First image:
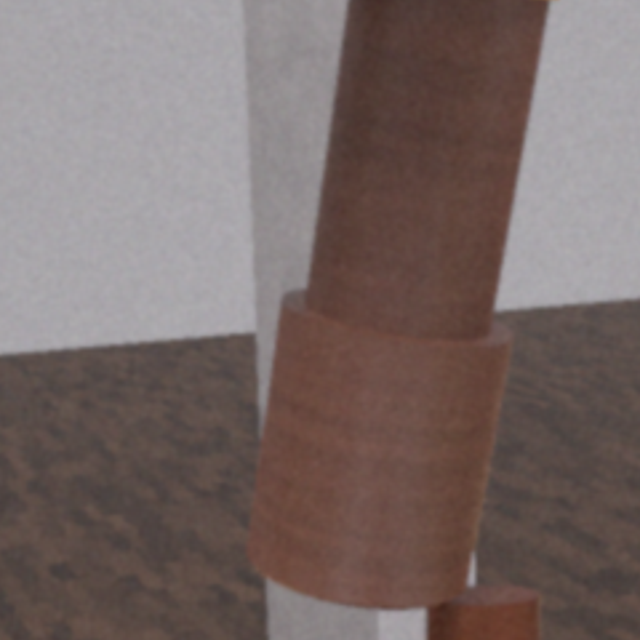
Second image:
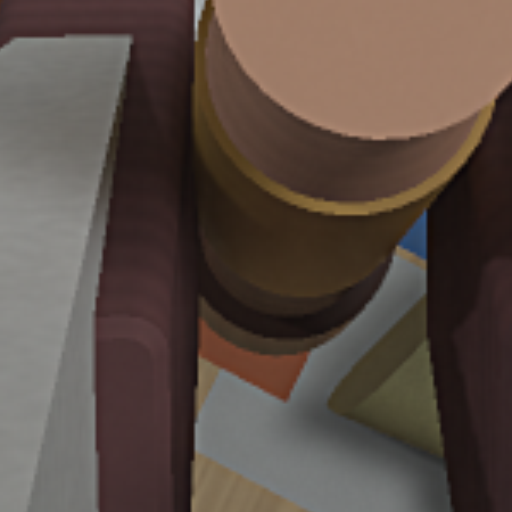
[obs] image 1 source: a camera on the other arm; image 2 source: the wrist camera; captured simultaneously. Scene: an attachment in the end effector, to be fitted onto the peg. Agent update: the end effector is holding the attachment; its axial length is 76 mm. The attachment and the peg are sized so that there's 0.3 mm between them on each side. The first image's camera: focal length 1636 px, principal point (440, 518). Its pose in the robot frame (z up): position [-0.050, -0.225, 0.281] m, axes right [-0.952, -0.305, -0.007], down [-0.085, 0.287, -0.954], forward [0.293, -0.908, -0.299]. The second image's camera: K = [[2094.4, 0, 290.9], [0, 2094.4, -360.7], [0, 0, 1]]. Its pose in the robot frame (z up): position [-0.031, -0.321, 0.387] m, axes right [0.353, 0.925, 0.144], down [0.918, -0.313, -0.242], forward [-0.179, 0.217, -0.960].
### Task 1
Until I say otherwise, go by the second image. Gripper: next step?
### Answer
Swing the attachment's rear end 15 degrees down in the image, pivoting on its leading end. Shift the attachment 0.5 cm left and 0.5 cm up in the image. Then guide it straight on.
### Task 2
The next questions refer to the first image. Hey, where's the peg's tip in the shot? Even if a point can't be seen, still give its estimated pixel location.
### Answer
(481, 594)
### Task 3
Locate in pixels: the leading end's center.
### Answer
(357, 568)
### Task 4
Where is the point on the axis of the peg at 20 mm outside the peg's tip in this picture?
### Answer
(477, 231)
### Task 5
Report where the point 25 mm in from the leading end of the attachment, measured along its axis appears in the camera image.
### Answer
(430, 111)
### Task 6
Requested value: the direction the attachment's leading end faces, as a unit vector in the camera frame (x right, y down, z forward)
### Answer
[-0.17, 0.94, 0.31]
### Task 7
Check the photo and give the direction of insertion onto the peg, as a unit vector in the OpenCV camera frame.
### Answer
[0.02, 0.99, 0.13]
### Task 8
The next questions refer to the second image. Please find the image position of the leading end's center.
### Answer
(277, 252)
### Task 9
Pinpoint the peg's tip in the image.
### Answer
(205, 165)
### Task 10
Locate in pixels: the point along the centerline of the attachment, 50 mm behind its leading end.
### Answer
(326, 117)
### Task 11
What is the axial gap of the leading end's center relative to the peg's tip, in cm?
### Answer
0.2 cm
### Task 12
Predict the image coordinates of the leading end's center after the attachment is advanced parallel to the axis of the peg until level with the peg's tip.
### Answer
(277, 248)
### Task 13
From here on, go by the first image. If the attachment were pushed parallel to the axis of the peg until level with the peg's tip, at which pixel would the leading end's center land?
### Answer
(357, 597)
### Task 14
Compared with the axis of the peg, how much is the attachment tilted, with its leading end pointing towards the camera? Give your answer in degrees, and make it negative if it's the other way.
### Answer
-11
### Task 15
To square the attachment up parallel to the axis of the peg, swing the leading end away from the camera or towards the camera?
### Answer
Towards
